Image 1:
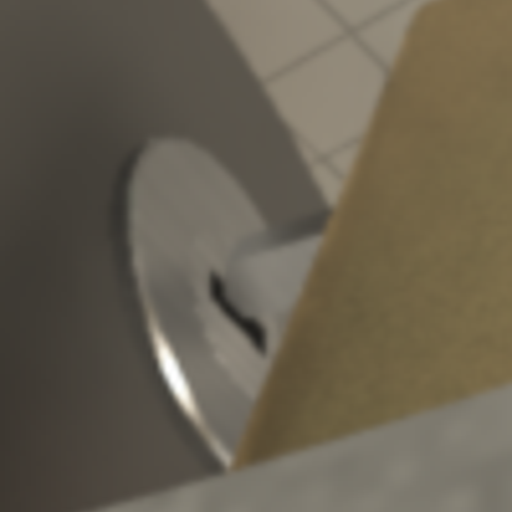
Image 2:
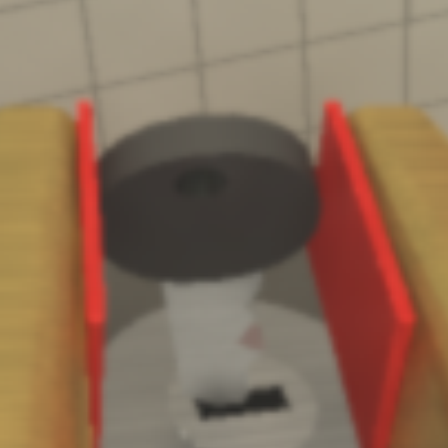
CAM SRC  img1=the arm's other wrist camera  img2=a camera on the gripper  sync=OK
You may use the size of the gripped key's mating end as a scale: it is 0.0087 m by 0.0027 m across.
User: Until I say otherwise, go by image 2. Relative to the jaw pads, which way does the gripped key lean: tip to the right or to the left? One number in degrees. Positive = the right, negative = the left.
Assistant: +10
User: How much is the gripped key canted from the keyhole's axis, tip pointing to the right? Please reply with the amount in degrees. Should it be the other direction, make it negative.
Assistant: +6
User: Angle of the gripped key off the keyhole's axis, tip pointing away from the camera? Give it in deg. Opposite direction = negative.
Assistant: +20
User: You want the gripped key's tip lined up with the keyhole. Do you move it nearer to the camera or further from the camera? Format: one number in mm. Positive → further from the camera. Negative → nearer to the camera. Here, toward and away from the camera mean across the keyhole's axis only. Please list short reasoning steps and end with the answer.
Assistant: Image 2: tip at (227, 391), keyhole at (241, 403)
Image 1: tip at (239, 293), keyhole at (238, 314)
Let g be the gap along the axis, d the offset away from image 2's camera, and s the offset to the right in image 2
s ≈ -1.4 mm
In image 2 it looks 0.9 mm out along the axis: 0.71 g + 0.71 d + 0.01 s = 0.9
In image 1 it looks 0.7 mm out along the axis: 0.93 g + 0.34 d + 0.16 s = 0.7
Solving: g = 0.8 mm, d = 0.5 mm
So: -0.5
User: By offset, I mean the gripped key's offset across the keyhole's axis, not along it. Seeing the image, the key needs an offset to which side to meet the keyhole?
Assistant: The right
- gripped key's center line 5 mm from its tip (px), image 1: (284, 280)
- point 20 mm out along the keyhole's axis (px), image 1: (464, 228)
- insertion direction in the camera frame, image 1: [-0.90, 0.39, 0.20]
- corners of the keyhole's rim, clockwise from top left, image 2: (191, 396), (281, 385), (292, 409), (200, 421)
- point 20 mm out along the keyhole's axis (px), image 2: (257, 242)
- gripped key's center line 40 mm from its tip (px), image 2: (197, 153)
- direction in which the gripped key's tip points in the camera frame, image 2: [0.17, 0.65, 0.74]
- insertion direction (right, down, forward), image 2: [0.00, 0.87, 0.50]
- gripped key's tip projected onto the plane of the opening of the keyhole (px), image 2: (227, 397)
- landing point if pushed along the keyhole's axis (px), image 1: (230, 297)
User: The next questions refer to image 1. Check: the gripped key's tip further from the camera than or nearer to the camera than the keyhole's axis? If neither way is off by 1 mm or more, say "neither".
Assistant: neither
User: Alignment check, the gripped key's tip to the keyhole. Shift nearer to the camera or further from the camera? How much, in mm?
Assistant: further, 0.2 mm
